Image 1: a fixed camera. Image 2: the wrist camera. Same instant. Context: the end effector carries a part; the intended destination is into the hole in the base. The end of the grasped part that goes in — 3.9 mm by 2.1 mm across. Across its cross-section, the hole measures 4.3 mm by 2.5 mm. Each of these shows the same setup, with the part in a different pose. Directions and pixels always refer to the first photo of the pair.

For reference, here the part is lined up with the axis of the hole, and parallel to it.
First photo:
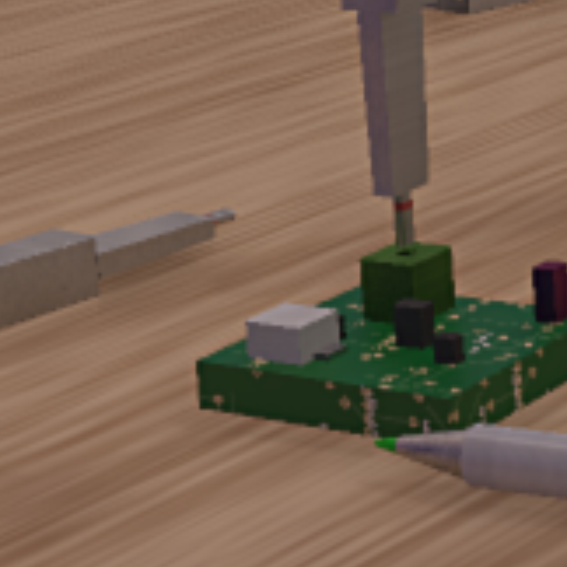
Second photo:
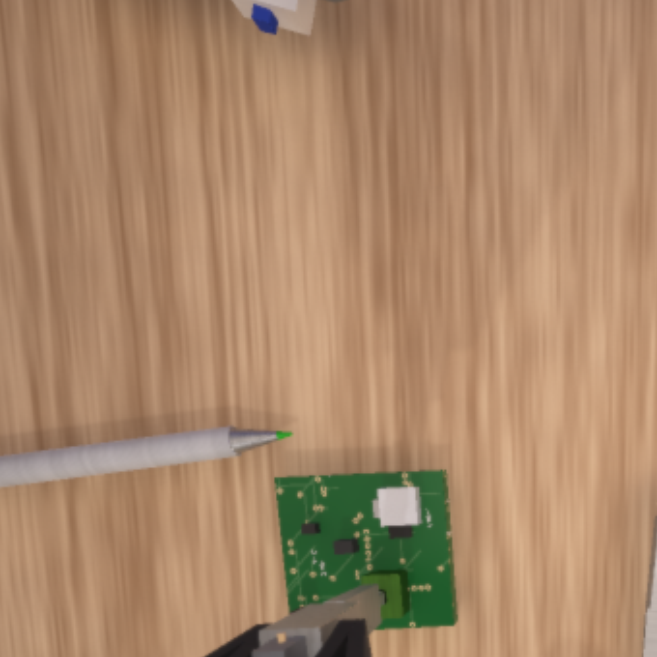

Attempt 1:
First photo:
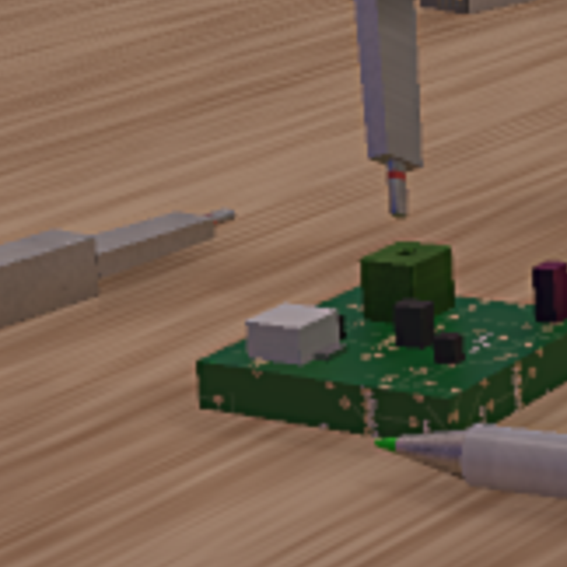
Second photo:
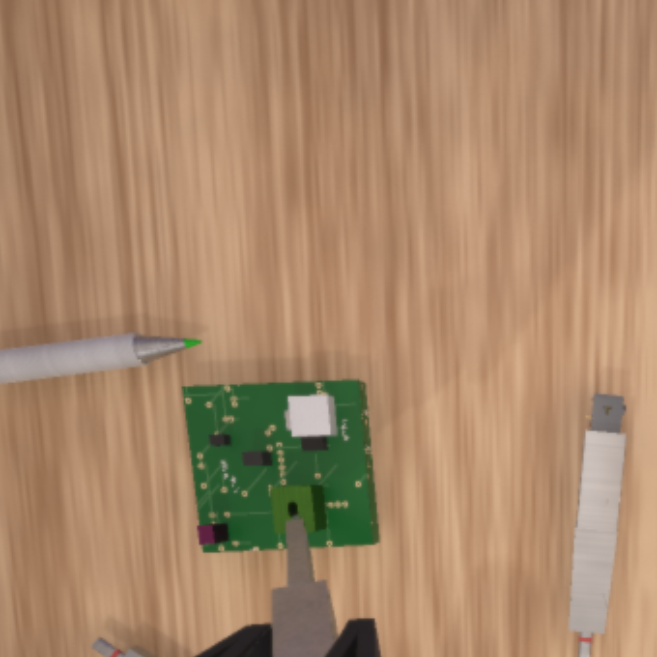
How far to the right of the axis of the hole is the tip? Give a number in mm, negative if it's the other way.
-0.7
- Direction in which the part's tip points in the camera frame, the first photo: [0.06, 0.88, -0.47]

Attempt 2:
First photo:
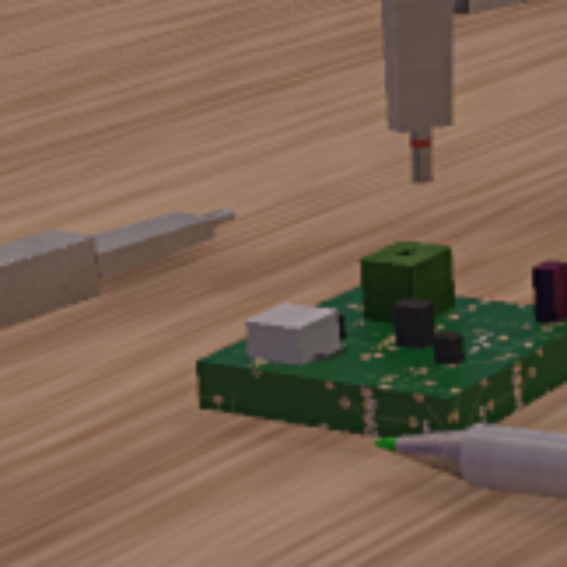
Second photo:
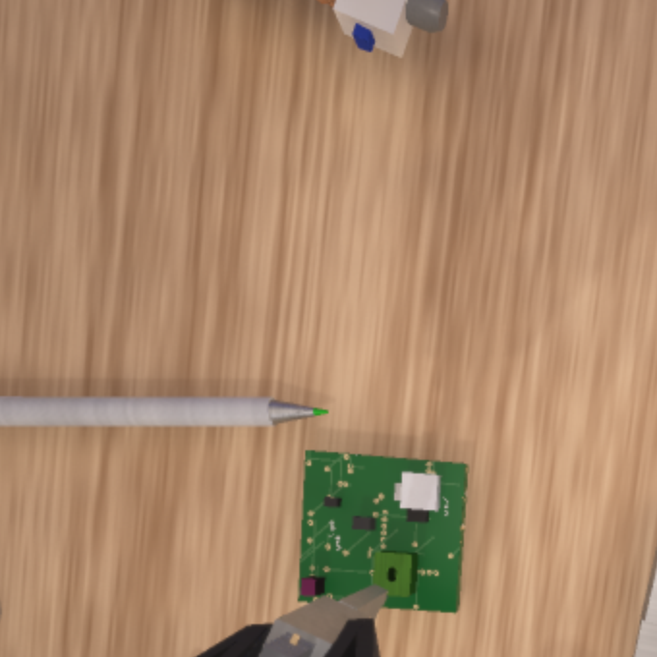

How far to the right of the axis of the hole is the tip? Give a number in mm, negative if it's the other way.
3.4
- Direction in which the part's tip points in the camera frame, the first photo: [0.03, 1.00, 0.01]

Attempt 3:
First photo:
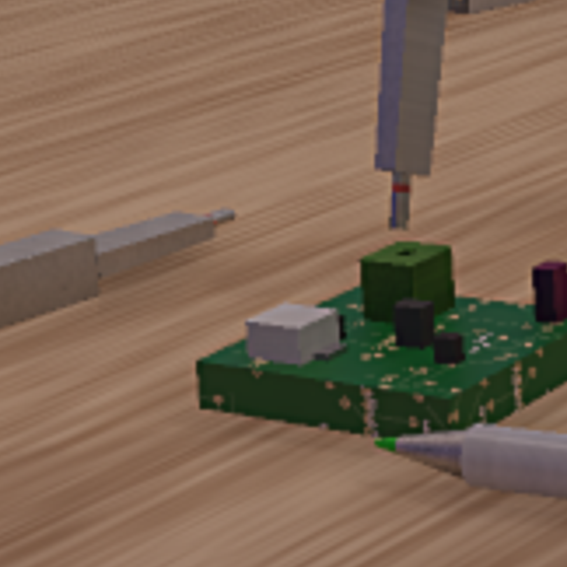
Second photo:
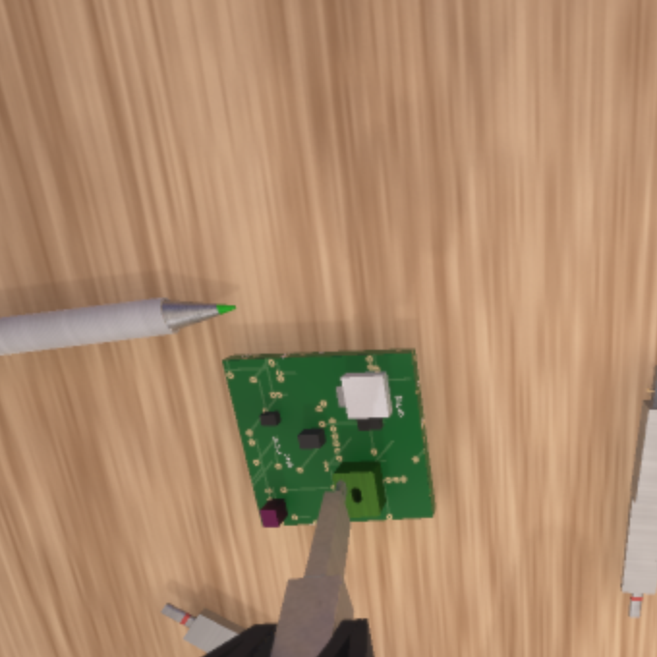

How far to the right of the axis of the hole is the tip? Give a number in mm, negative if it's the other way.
-1.0
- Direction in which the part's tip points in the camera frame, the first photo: [-0.08, 0.97, -0.23]

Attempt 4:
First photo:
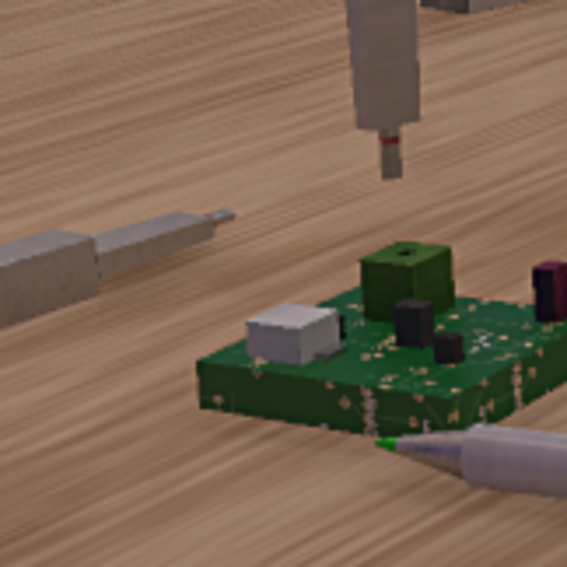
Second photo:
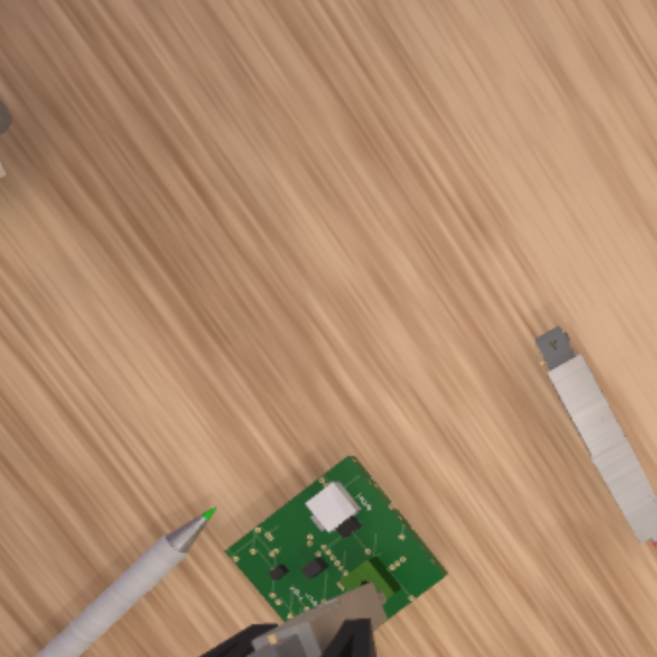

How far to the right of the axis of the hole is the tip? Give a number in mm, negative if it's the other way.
-1.5
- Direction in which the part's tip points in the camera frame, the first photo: [0.06, 1.00, 0.06]

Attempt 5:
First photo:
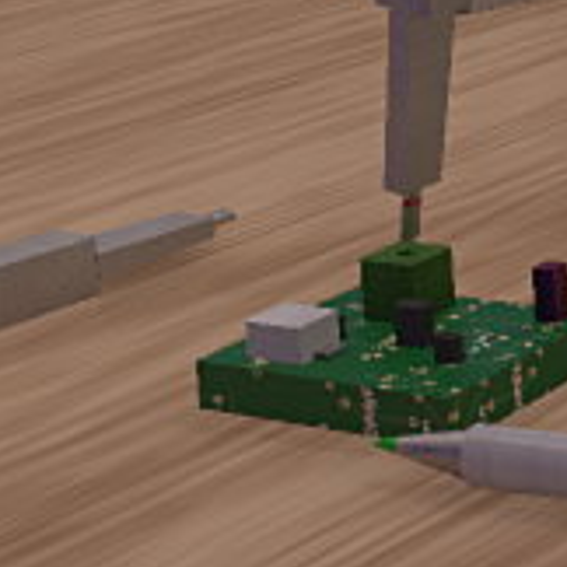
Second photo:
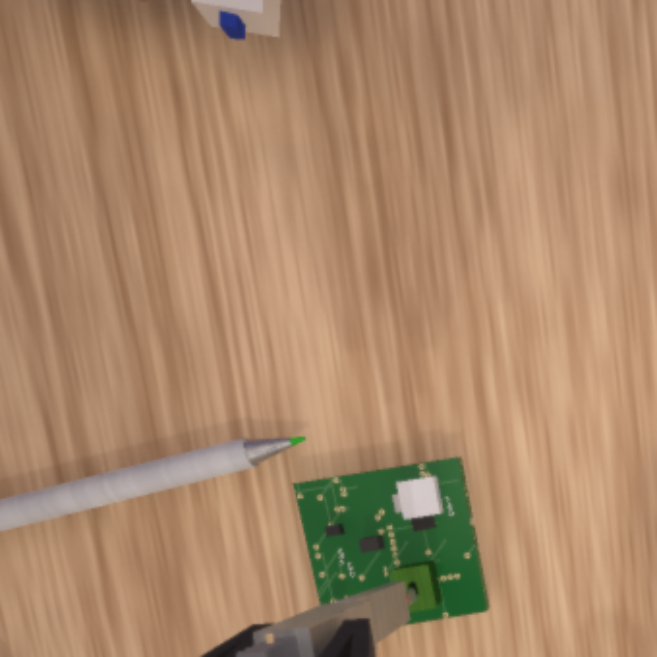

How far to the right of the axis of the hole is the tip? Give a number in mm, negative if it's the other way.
0.7
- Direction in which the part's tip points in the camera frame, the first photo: [-0.06, 0.99, 0.15]
